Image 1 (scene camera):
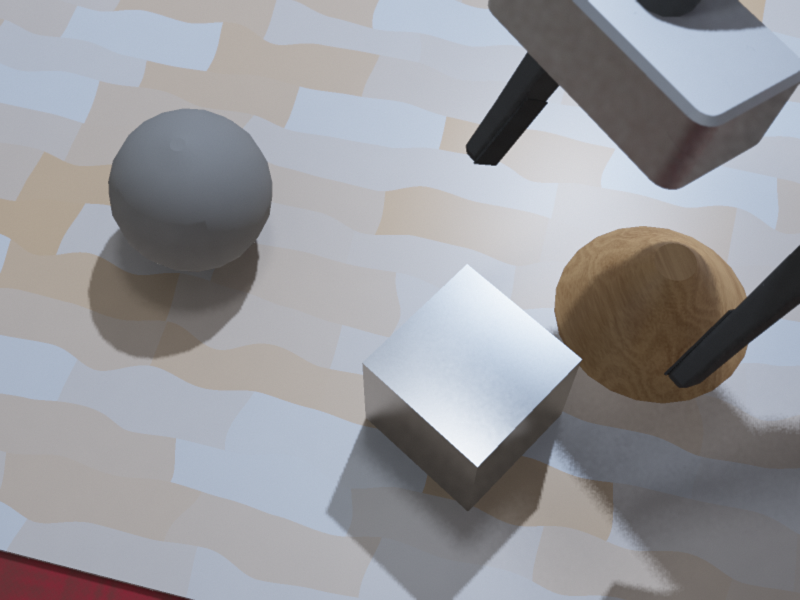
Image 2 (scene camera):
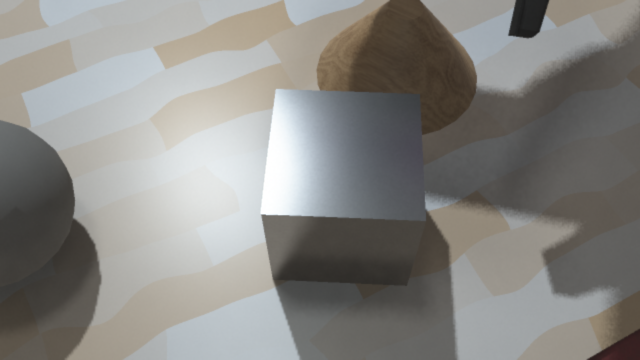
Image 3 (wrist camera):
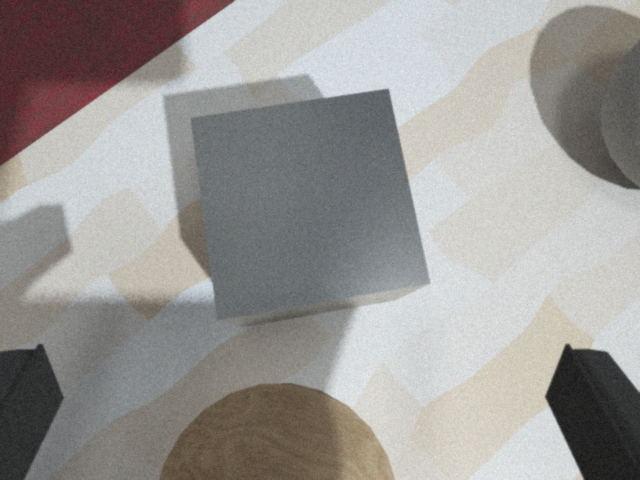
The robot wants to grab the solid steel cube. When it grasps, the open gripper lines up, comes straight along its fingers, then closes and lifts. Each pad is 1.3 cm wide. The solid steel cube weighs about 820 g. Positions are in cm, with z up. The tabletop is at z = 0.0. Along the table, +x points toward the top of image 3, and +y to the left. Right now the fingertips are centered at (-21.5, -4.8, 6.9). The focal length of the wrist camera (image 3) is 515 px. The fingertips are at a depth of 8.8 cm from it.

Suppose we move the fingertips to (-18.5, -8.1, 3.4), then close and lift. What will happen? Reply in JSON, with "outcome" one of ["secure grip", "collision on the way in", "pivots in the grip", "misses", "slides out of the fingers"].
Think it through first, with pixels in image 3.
Open fingertips: (268, 241) and (608, 242)
Their height above the table: 3.4 cm
Way in: a finger hits the solid steel cube at (236, 316).
Answer: {"outcome": "collision on the way in"}
